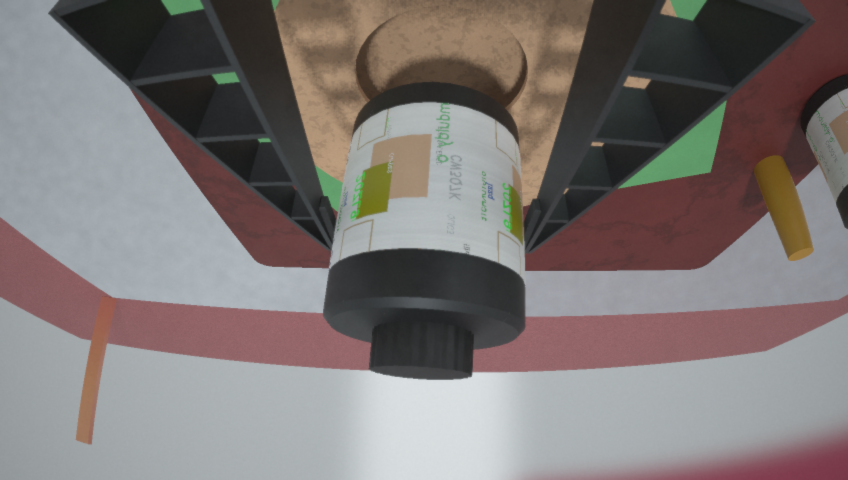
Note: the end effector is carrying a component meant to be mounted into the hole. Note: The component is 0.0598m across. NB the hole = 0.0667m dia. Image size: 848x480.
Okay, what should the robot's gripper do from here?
Tilt the component's rear end 3 deg to the right and 2 deg toward the viewer, pivoting on its leading end. Shift the component 8 mm toward the viewer. Then slide it straight in.
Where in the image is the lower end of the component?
[435, 135]
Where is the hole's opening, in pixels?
[441, 77]
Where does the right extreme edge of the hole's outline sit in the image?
[527, 79]
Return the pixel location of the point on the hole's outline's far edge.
[441, 132]
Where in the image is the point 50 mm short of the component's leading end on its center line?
[427, 263]
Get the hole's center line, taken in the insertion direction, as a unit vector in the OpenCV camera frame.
[0.02, -0.89, 0.45]
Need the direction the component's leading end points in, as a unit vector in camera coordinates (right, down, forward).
[0.06, -0.91, 0.41]
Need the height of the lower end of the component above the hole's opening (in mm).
23 mm
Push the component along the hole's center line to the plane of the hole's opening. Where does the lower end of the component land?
[436, 91]
